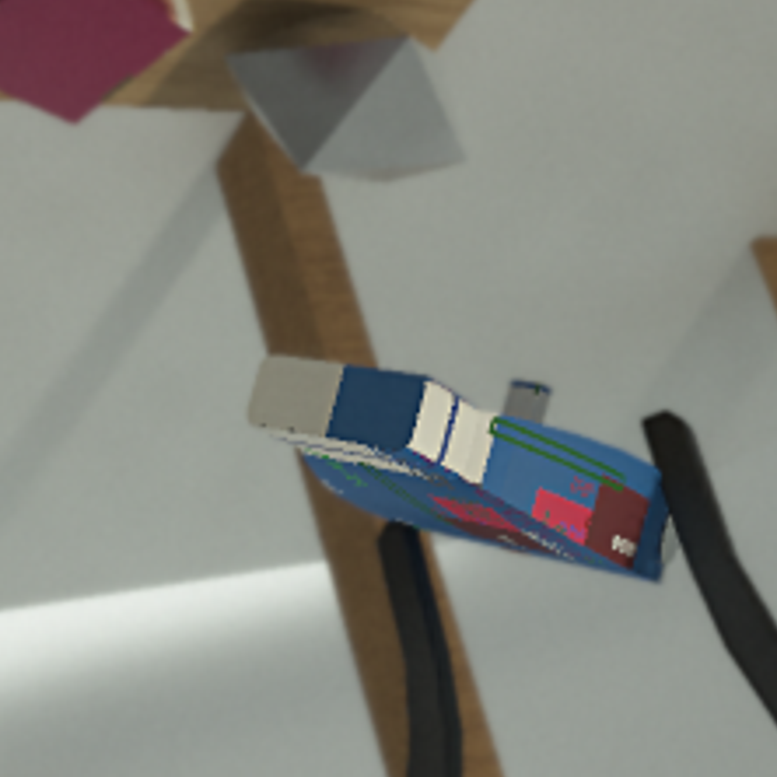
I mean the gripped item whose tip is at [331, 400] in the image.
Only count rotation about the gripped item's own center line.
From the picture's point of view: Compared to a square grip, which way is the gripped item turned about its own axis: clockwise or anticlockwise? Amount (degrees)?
Clockwise, 32 degrees
